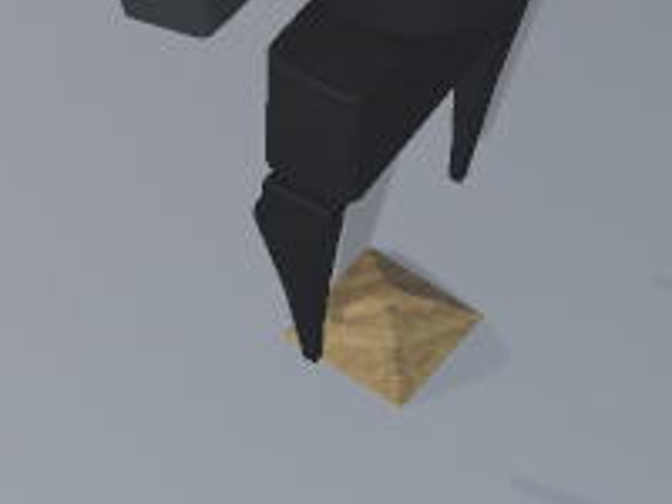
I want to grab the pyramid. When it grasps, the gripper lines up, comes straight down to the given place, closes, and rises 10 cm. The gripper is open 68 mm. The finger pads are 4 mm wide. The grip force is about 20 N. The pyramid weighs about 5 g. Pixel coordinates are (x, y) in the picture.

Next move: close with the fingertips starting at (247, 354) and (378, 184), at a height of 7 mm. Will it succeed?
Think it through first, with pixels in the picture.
Way in: clear.
Between the pads: nothing. They close 9 mm to the side of it.
Answer: No
